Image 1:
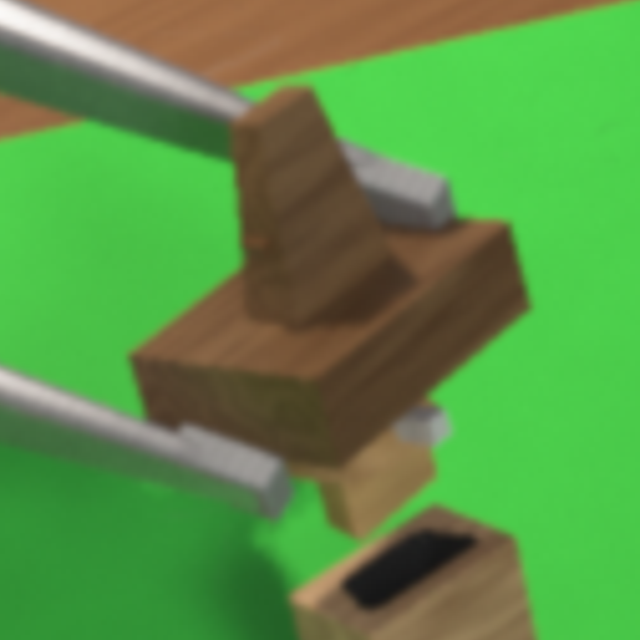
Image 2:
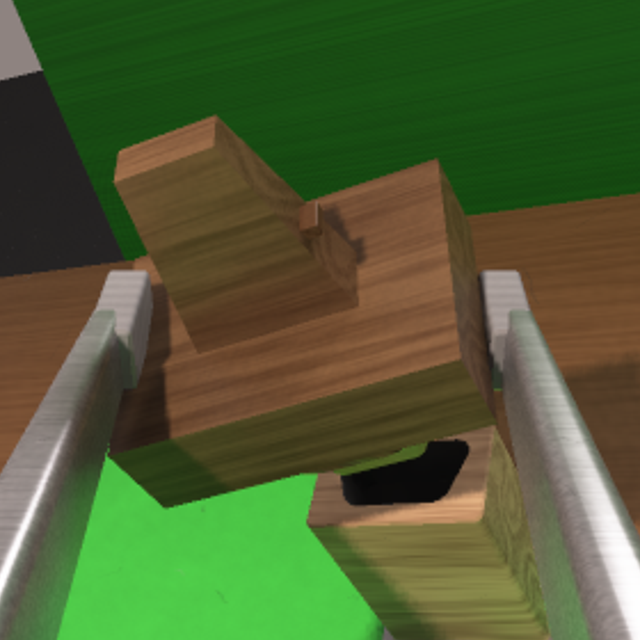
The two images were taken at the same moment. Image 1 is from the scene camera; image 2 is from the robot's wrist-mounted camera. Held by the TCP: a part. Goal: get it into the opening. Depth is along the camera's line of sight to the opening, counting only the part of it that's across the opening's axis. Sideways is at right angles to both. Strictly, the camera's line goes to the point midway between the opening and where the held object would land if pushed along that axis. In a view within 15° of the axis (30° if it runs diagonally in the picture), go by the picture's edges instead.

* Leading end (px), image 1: (378, 505)
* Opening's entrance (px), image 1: (403, 565)
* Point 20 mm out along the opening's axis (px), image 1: (379, 454)
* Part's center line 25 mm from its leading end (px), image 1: (340, 361)
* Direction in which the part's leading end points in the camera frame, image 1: [0.23, 0.86, 0.45]
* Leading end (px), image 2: (379, 443)
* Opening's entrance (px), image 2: (399, 473)
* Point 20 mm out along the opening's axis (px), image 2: (354, 402)
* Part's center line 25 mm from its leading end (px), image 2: (315, 354)
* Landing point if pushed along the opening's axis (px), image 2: (403, 480)
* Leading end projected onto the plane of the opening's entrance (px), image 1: (391, 565)
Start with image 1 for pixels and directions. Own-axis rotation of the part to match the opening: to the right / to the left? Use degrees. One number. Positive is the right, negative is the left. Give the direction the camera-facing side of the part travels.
-12
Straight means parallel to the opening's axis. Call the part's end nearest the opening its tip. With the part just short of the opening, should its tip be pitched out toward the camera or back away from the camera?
Back away from the camera
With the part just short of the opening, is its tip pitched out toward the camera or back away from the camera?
Out toward the camera
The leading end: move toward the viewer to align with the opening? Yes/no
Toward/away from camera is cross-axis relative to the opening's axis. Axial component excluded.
Yes
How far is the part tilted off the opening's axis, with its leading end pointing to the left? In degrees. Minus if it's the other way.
-2
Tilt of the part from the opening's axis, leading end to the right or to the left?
Right
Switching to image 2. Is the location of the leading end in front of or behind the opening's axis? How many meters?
0.002 m in front
